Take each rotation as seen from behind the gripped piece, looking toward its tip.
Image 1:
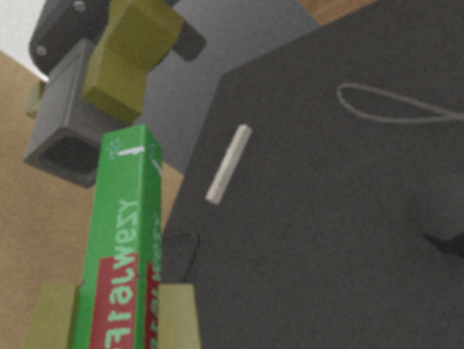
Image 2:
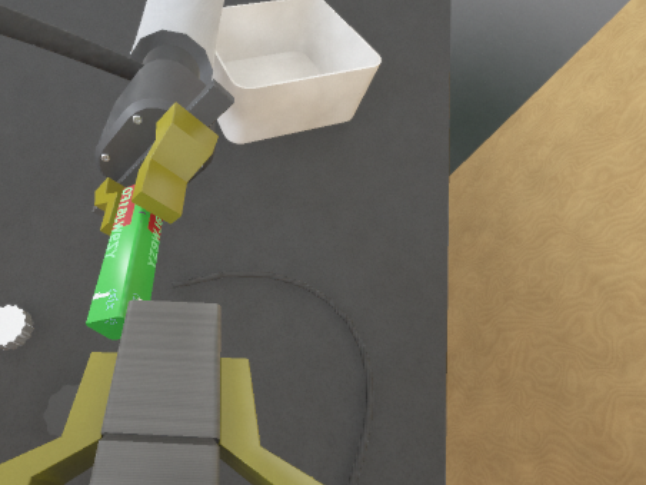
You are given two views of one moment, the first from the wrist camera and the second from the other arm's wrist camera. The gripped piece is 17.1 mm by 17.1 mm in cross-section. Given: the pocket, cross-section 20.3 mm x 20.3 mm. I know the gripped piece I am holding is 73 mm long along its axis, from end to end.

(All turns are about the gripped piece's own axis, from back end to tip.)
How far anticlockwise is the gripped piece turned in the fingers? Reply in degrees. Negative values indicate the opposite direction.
22
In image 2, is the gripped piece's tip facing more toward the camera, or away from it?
toward
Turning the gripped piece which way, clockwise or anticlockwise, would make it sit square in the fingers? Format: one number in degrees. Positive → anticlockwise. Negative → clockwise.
-22
